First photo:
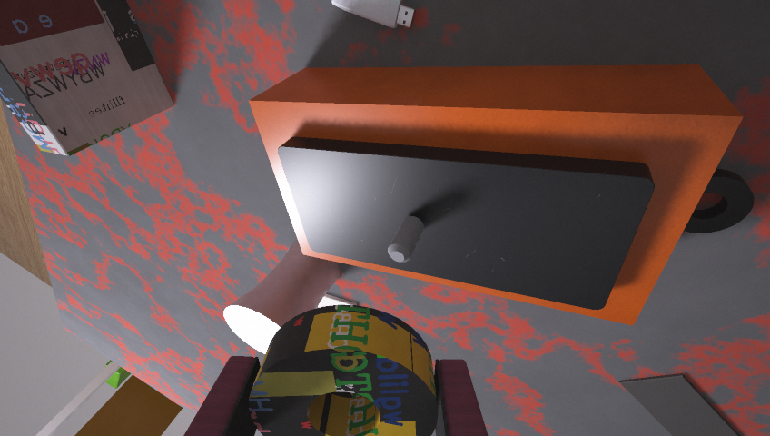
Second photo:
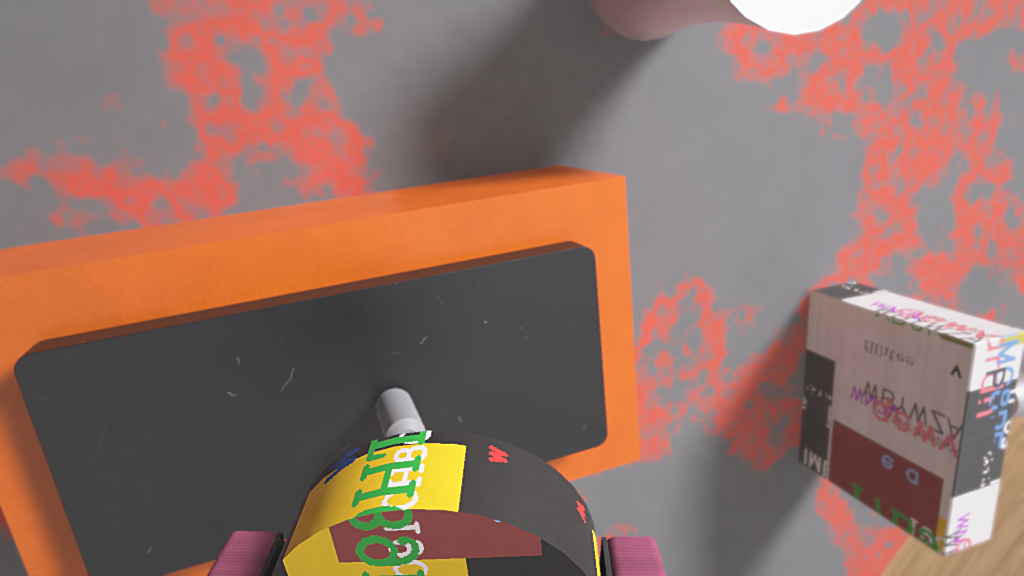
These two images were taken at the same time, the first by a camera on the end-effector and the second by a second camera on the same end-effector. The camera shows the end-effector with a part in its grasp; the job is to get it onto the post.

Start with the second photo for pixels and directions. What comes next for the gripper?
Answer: Swing the part's back end 23° right and 7° towards the camera, pivoting on its leading end. Move the part 4 mm away from the camera. Then guide it straight on.
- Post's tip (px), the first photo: [397, 256]
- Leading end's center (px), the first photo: [349, 367]
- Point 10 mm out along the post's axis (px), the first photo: [387, 274]
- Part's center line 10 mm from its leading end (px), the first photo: [346, 397]
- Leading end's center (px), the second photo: [447, 545]
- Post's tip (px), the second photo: [407, 440]
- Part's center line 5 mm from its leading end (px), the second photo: [443, 570]
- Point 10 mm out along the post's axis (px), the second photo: [415, 461]
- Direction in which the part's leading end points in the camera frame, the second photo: [0.02, -0.47, 0.88]
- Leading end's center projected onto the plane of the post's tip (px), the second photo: [400, 426]
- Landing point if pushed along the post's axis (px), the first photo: [400, 264]
